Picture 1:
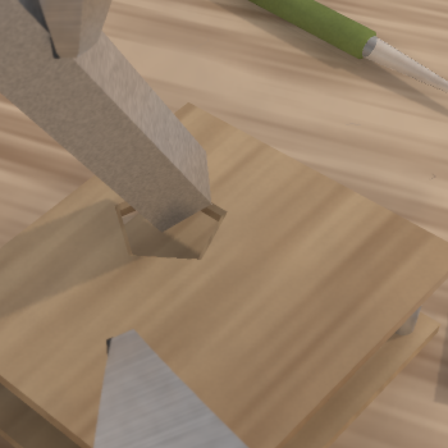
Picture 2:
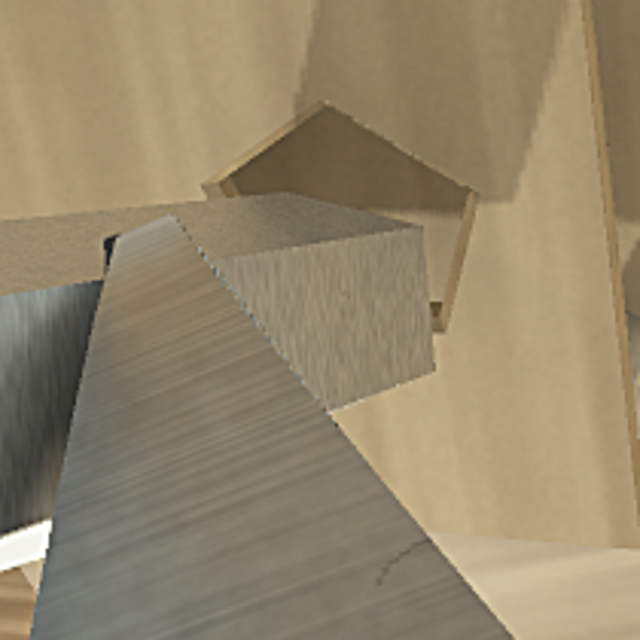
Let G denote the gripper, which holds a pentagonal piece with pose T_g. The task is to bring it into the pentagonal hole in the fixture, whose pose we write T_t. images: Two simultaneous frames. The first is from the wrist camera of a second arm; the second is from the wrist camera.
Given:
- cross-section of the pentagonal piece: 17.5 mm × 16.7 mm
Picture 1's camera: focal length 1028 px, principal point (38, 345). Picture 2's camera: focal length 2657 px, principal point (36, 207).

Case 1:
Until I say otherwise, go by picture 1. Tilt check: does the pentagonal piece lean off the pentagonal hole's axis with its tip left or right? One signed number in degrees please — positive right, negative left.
21
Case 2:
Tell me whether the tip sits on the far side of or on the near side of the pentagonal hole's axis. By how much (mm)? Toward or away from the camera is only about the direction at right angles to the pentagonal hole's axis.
Far side, 2.1 mm
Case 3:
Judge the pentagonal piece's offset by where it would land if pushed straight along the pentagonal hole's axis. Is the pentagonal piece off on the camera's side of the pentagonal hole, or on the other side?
the other side
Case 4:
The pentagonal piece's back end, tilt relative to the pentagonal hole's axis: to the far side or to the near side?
Near side
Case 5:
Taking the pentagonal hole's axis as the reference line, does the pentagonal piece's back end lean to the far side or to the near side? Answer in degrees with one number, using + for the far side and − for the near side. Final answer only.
-24
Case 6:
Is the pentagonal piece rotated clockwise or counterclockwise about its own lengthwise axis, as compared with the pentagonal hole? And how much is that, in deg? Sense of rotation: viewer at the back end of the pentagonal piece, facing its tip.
Counterclockwise, 24 degrees
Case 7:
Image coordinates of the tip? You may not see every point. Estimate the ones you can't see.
(171, 187)
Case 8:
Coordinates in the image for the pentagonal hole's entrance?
(168, 221)
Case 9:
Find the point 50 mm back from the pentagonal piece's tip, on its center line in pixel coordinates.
(52, 69)
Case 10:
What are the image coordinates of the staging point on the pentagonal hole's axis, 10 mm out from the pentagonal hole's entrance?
(169, 184)
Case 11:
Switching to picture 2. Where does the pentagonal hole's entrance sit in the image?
(343, 229)
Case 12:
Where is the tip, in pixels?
(332, 305)
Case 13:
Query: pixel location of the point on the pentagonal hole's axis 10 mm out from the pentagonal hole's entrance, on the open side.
(306, 304)
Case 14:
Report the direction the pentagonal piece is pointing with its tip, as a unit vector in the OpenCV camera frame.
[0.38, -0.03, 0.92]
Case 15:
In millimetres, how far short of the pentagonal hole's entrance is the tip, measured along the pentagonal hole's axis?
7.4 mm
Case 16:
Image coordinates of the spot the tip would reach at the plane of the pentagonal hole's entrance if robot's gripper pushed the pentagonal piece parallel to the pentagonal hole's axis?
(359, 249)
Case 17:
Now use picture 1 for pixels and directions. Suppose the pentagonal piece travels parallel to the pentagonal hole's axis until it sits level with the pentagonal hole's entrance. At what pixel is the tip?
(171, 214)
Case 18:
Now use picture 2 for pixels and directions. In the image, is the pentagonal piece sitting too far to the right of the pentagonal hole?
Yes
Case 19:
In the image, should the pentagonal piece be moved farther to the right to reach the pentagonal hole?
No
